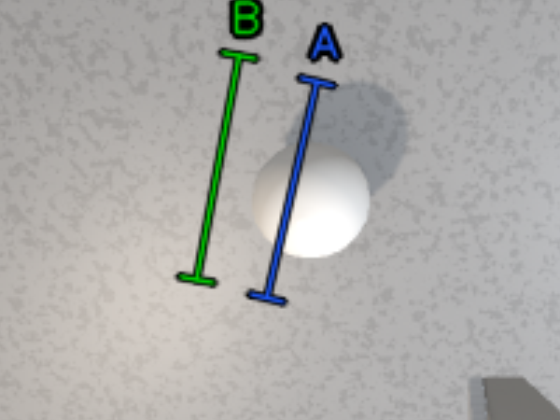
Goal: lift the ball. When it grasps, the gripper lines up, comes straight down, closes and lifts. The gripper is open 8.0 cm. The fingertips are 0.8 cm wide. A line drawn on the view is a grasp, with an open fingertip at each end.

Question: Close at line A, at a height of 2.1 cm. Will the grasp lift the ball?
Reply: Yes
